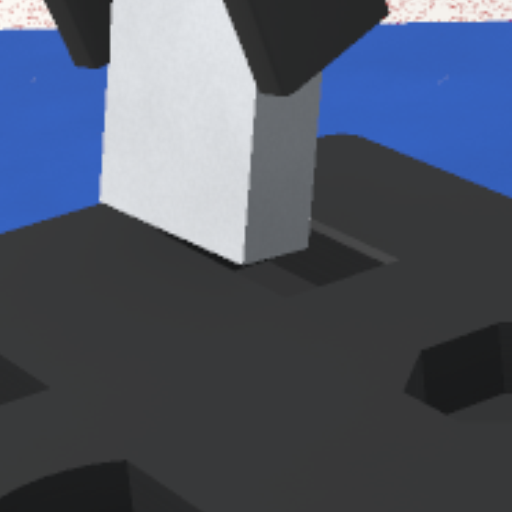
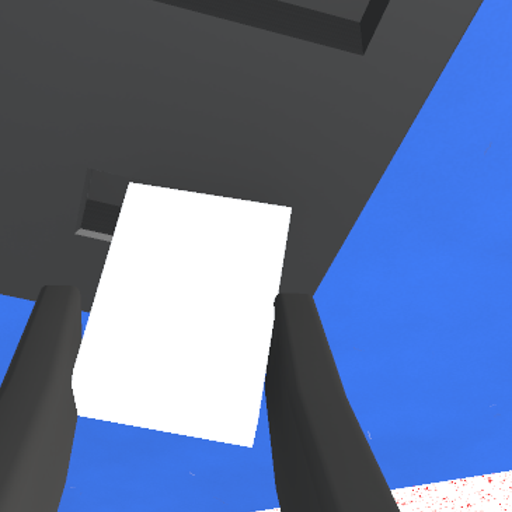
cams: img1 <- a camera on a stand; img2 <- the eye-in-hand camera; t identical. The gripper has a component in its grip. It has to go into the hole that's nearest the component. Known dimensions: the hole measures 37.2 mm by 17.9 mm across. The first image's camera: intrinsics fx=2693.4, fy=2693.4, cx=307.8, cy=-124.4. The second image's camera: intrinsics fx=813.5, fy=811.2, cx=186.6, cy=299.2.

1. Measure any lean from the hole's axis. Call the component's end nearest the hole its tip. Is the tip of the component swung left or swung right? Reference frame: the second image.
It's swung right.

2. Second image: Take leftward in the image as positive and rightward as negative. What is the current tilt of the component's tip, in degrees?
-5.9°

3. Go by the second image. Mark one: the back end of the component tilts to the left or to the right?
left

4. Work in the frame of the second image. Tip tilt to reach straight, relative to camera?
8.4° away from the camera.

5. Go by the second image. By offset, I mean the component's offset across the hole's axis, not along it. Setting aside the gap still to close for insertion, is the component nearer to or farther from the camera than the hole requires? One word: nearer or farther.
nearer

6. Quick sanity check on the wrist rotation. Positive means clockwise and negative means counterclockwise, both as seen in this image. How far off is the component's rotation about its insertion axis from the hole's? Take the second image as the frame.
-12.0°

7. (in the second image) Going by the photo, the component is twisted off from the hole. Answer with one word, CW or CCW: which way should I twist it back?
CW

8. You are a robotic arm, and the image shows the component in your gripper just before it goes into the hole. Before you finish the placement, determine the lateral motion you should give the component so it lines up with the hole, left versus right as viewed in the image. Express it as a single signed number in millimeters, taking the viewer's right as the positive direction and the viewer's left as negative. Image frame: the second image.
-7.8 mm

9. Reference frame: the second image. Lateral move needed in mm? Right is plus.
-7.8 mm

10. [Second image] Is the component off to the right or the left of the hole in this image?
The right
